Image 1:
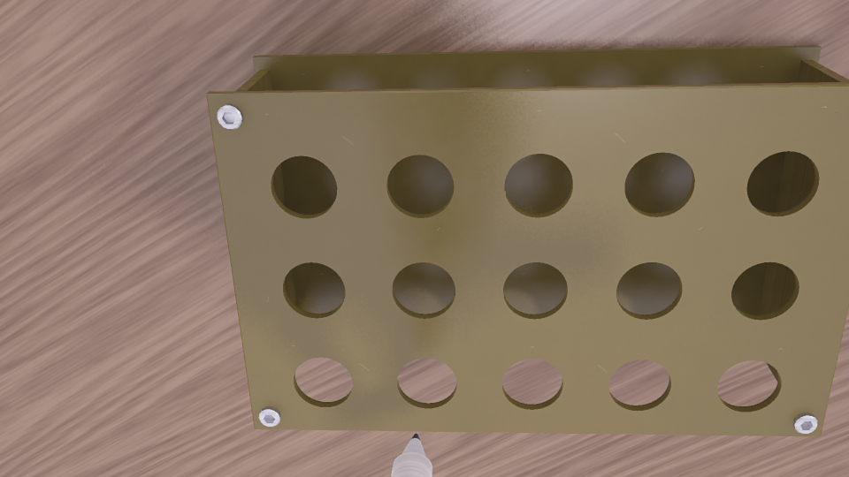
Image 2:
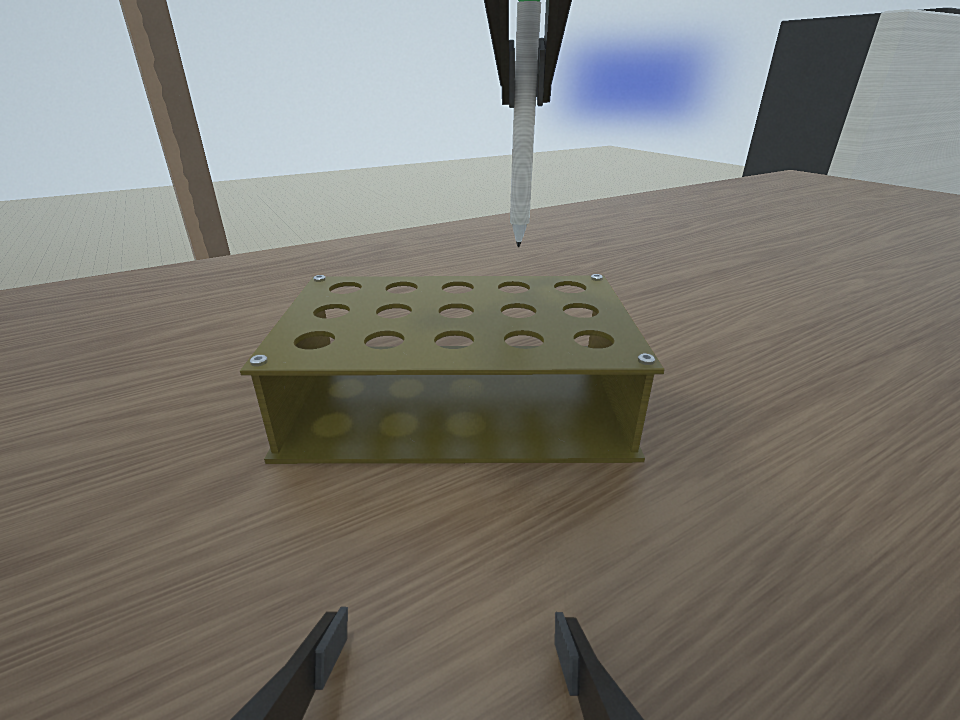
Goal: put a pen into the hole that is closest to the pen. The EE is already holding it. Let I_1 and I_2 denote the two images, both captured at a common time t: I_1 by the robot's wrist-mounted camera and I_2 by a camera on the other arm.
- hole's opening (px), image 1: (426, 383)
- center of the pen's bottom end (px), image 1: (416, 434)
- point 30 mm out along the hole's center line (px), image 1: (419, 454)
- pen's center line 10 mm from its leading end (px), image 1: (413, 460)
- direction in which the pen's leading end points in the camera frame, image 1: [0.06, -0.41, 0.91]
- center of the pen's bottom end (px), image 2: (518, 247)
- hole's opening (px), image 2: (513, 287)
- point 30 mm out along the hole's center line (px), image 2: (516, 229)
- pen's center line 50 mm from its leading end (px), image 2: (523, 139)
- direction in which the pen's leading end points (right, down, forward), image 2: [0.00, 0.87, 0.50]
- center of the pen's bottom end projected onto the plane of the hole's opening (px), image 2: (516, 286)
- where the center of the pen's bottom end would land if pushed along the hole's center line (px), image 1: (421, 387)
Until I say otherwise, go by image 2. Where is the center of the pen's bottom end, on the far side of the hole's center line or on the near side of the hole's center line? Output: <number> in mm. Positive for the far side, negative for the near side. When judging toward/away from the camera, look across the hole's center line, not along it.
+2
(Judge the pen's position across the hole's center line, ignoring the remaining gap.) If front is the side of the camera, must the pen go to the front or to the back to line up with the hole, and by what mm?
To the front, 2 mm.
